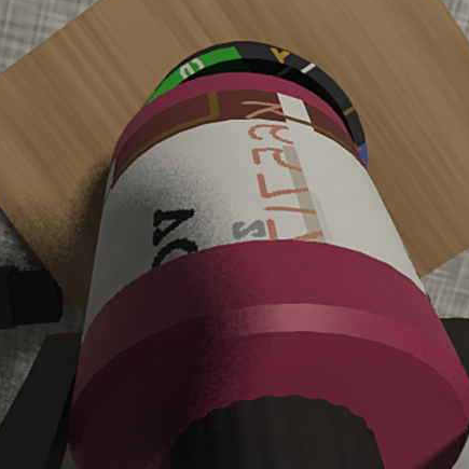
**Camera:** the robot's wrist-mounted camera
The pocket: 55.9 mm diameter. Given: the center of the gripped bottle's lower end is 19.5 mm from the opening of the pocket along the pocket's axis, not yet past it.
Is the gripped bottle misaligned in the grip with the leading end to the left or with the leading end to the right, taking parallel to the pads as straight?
left

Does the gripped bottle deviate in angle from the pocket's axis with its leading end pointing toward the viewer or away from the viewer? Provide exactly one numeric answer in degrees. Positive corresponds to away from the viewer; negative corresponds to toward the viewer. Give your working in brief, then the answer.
If it were straight, the gripped bottle would be seen about 17° from end-on
It's seen about 39° from end-on
Its rear end leans 39 - 17 = 22° away from the viewer, so its leading end points toward the viewer
Answer: -22

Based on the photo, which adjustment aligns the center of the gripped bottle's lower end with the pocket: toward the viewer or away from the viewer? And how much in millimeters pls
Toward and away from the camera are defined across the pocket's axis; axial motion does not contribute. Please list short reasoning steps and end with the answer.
Leading end at (231, 174), pocket at (248, 164)
Gap along the axis ≈ 19.5 mm
Pushed straight in, it lands at (228, 153)
Its miss has a component of 14.5 px toward the viewer
Scale that way ≈ 3.74 px/mm
Offset = 14.5 / 3.74 = 3.9 mm
Answer: away, 3.9 mm

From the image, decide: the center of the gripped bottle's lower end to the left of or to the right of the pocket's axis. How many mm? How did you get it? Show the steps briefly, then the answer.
Leading end at (231, 174), pocket at (248, 164)
Gap along the axis ≈ 19.5 mm
Pushed straight in, it lands at (228, 153)
Its miss has a component of 17.0 px to the left
Scale that way ≈ 3.83 px/mm
Offset = 17.0 / 3.83 = 4.4 mm
Answer: left, 4.4 mm

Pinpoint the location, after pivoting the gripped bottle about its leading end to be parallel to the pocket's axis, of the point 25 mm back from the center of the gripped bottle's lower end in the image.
(237, 214)
